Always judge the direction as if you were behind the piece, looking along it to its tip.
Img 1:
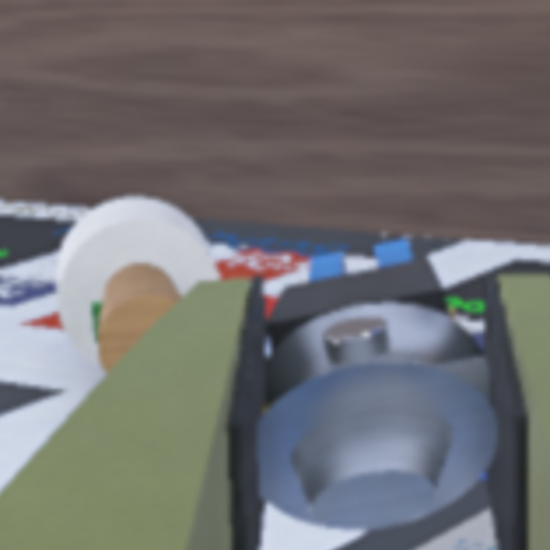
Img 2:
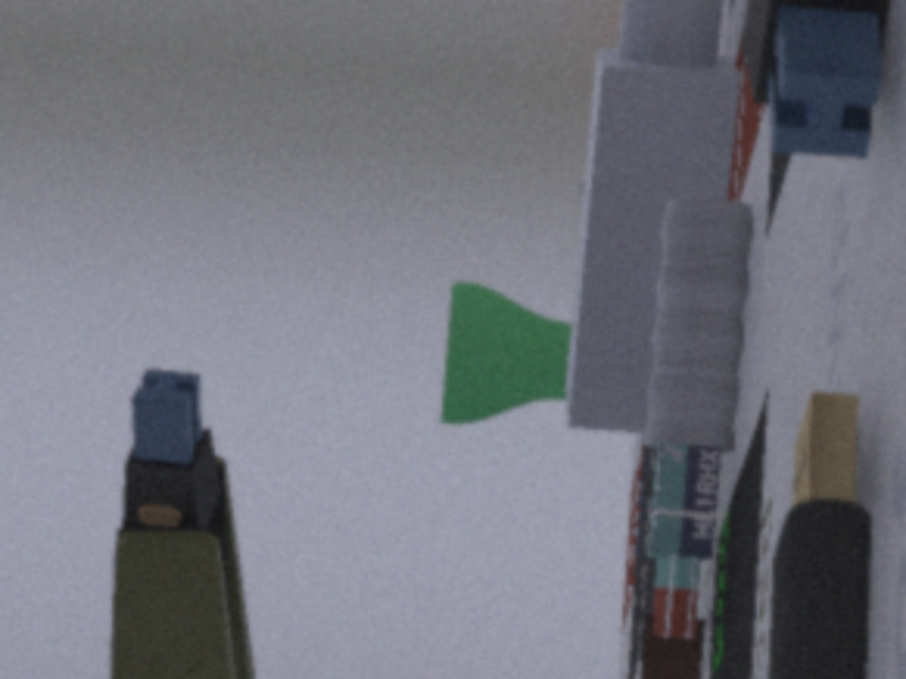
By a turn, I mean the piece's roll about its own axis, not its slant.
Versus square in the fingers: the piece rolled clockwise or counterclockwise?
Counterclockwise

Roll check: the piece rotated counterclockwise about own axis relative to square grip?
Yes
